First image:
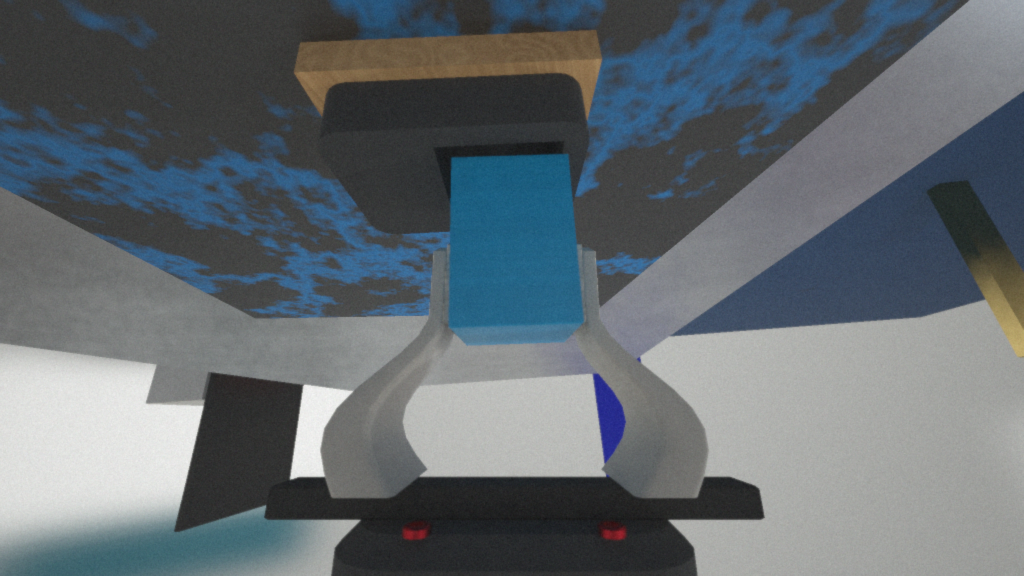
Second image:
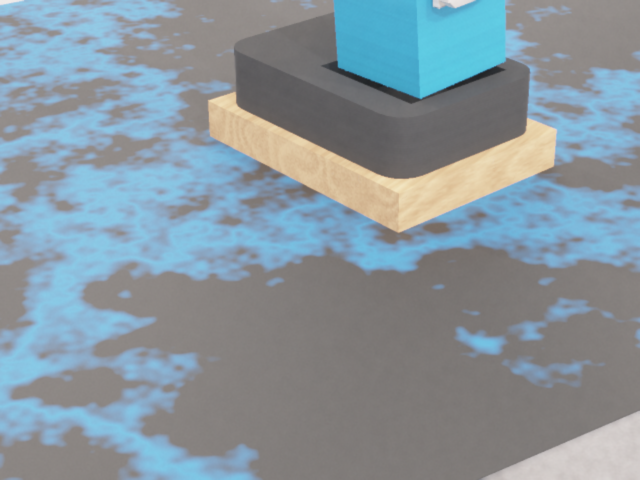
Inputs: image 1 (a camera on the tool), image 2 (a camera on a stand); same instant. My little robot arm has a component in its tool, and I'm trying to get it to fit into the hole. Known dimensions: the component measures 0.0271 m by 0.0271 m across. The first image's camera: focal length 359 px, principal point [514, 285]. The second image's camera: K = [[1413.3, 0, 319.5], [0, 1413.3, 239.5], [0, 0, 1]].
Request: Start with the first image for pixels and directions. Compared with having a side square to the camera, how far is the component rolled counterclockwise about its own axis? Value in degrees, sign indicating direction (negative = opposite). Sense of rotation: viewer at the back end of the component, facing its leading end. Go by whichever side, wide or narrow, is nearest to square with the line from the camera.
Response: -1
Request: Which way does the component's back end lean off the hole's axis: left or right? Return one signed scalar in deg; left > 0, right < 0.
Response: +1
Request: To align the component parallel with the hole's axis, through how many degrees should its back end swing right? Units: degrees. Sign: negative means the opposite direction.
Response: +1
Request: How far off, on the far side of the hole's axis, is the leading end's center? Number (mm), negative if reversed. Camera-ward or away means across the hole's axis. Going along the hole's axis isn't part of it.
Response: -0.3
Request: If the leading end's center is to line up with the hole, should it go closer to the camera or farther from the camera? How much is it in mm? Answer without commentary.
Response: 0.3 mm farther
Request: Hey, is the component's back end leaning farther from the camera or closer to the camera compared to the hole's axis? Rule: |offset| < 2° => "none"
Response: Farther
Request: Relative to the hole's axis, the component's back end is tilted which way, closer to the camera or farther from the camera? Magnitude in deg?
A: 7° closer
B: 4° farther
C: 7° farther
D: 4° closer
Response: B
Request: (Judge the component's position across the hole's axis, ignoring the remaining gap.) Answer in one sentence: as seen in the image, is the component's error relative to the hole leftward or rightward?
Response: Its error is rightward.
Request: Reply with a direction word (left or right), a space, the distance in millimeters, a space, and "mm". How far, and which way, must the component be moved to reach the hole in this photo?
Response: left 2.4 mm
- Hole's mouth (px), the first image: [501, 184]
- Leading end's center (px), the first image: [510, 187]
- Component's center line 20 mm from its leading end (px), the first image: [513, 256]
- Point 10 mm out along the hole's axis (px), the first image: [503, 216]
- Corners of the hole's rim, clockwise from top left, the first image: [433, 147], [564, 140], [552, 212], [454, 217]
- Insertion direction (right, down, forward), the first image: [-0.06, -0.93, 0.35]
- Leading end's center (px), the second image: [421, 65]
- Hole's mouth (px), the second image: [413, 67]
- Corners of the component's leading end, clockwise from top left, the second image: [338, 68], [422, 34], [505, 62], [420, 99]
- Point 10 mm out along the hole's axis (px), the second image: [414, 26]
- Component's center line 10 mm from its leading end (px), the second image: [419, 24]
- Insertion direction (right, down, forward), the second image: [0.01, 0.88, 0.48]
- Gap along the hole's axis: 1.2 mm
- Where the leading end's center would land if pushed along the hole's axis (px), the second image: [421, 70]
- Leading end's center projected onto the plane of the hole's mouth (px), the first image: [510, 183]
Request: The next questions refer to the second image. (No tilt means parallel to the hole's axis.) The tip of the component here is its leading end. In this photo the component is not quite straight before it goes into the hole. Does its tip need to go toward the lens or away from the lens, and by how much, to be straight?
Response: Toward the lens, 2°
